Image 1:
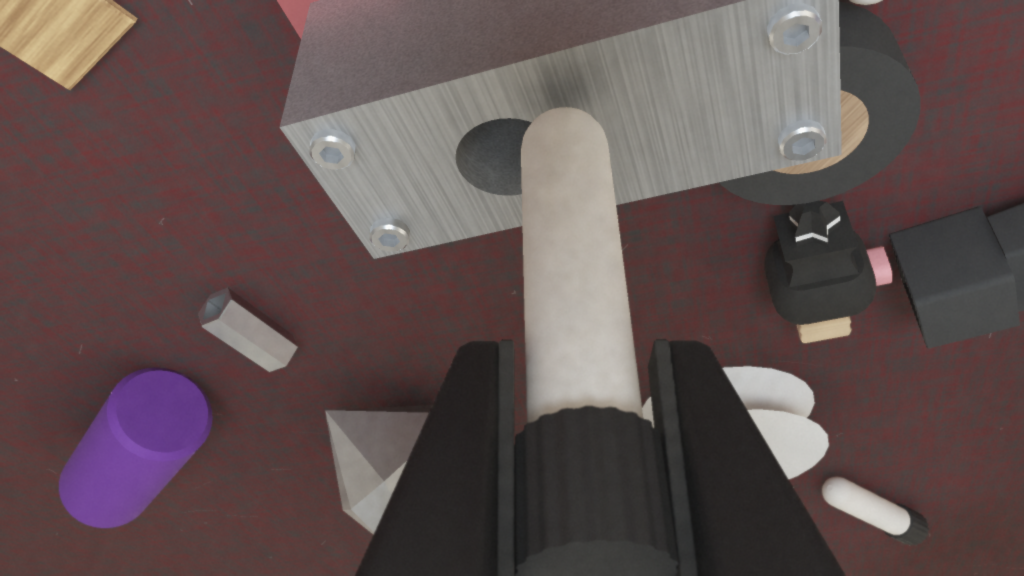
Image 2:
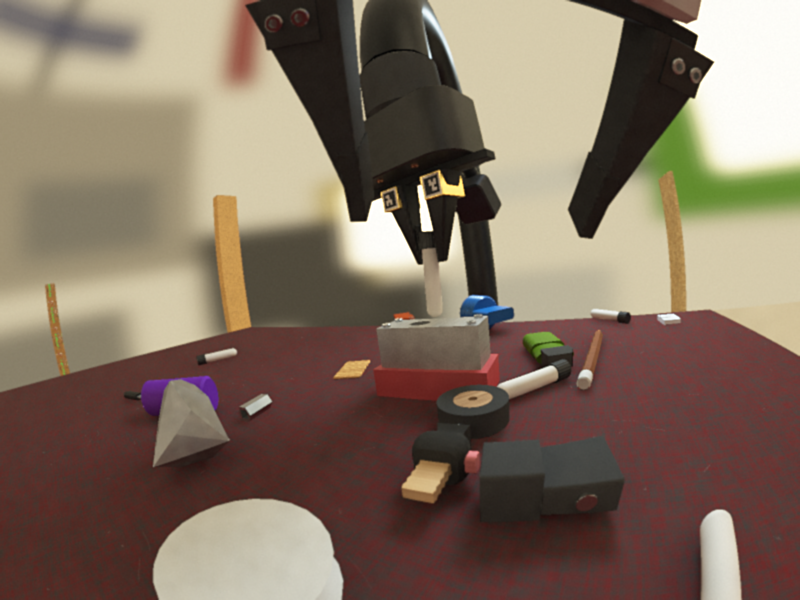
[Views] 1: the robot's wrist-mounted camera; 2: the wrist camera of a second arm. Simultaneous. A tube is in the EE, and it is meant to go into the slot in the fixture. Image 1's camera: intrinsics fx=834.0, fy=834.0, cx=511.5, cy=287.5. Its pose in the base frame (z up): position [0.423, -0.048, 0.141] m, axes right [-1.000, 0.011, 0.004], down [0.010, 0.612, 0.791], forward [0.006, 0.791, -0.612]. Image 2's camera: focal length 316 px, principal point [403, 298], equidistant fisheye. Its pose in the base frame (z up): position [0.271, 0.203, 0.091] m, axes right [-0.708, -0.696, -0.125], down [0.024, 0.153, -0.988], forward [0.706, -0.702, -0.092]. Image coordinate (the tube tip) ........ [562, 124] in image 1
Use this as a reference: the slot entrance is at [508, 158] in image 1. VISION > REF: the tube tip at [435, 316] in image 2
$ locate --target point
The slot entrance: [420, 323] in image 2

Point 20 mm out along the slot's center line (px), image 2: [416, 295]
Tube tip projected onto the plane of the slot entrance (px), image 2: [435, 320]
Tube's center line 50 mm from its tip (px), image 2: [429, 248]
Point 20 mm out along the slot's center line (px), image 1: [508, 264]
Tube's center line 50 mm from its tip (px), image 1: [587, 451]
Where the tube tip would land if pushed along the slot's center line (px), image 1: [561, 110]
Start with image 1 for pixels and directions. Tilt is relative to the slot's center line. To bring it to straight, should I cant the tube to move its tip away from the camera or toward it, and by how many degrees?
Tip toward the camera, 3°
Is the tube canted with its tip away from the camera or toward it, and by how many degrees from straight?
Tip away from the camera, 3°
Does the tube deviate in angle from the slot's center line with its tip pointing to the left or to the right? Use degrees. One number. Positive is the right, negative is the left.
0
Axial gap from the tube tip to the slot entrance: 3.0 mm
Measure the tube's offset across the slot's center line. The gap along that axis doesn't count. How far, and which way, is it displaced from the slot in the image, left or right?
7.8 mm right
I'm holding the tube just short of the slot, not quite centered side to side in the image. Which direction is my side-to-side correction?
Leftward.
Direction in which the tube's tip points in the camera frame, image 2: [0.09, 0.99, 0.06]
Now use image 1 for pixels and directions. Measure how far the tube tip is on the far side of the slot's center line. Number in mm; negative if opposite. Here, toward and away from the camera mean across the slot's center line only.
-8.8
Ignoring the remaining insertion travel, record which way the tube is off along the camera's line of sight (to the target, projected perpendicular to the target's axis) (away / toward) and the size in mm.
Toward, 8.8 mm
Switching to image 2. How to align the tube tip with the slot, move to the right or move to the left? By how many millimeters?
Left, 11.6 mm
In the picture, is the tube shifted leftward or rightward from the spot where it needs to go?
It's shifted rightward.
